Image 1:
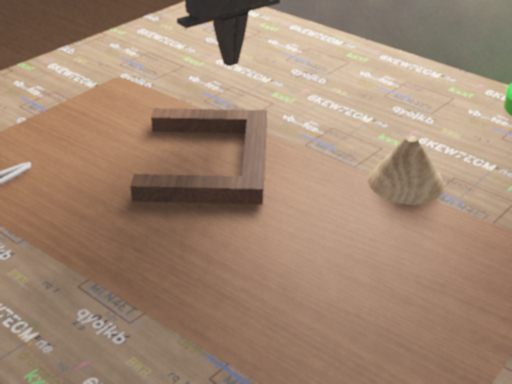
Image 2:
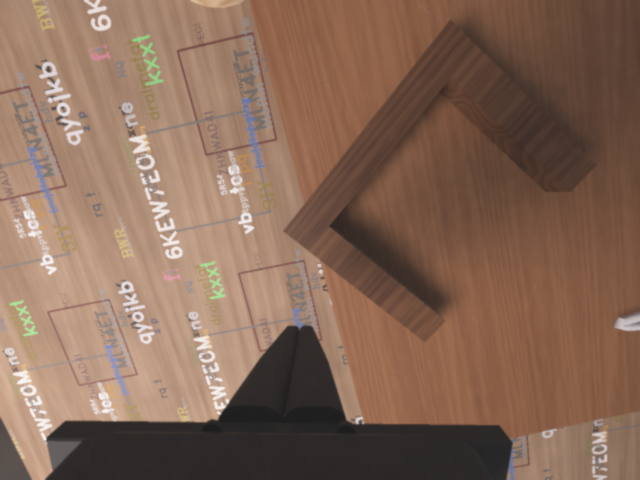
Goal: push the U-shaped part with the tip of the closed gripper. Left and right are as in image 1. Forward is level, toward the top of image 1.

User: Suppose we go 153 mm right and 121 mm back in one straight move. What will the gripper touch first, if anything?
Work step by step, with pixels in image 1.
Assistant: Path of the gripper's tip: (230, 64) to (384, 118)
Height above the table: 58 mm to 58 mm
Nothing is in the way.
Answer: Nothing
